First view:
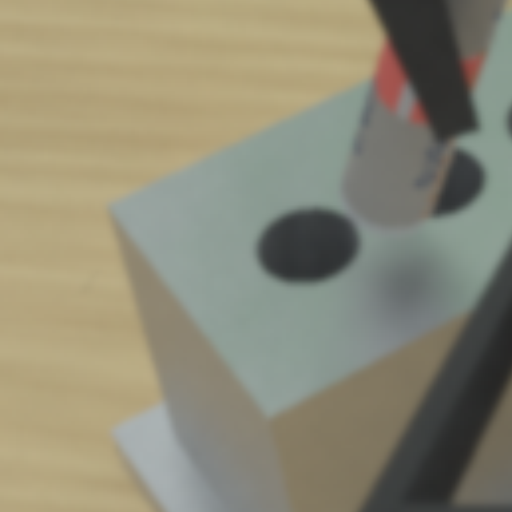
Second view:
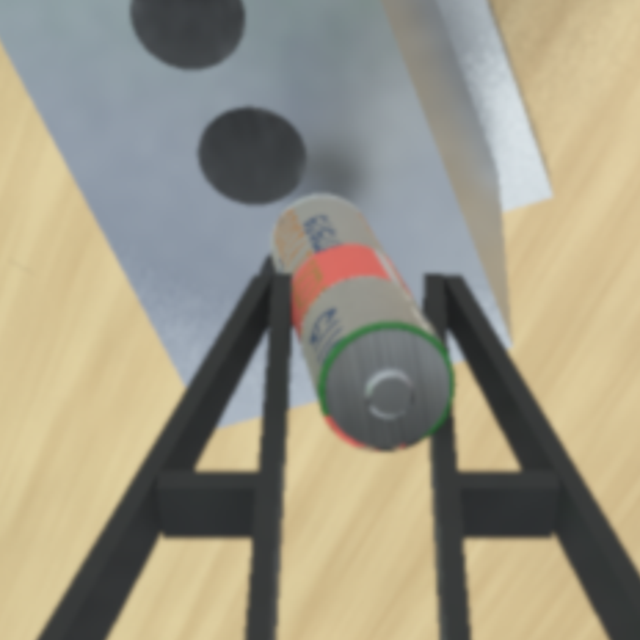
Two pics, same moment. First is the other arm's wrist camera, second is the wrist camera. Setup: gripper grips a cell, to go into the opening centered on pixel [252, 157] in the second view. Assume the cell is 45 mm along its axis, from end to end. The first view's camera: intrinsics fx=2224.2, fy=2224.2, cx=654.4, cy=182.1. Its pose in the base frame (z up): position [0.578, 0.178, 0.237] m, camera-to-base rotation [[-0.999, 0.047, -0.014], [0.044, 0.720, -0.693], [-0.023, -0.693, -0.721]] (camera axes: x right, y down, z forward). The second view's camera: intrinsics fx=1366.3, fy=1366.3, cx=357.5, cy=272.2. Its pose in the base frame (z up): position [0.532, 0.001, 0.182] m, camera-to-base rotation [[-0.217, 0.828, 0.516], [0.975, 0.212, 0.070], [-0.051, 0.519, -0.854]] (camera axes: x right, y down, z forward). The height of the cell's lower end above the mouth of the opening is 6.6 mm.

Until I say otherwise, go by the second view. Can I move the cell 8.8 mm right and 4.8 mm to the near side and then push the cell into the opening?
No. That move goes the wrong way. Swing the cell's back end 8° left and 17° to the far side, pivoting on its tip. Move the cell 8.8 mm left and 4.8 mm to the near side. Then push it straight in.
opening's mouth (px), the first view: (435, 180)
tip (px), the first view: (385, 199)
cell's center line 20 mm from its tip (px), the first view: (422, 89)
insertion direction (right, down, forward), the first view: [0.02, 0.69, 0.72]
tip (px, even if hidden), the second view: (320, 242)
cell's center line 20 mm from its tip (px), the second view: (345, 296)
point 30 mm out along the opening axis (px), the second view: (212, 309)
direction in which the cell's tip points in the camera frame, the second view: [-0.14, -0.27, 0.95]
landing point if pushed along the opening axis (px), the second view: (324, 212)
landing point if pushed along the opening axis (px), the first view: (392, 239)
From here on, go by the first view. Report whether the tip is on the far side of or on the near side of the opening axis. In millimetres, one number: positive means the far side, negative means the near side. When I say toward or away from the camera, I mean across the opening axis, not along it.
-8.2
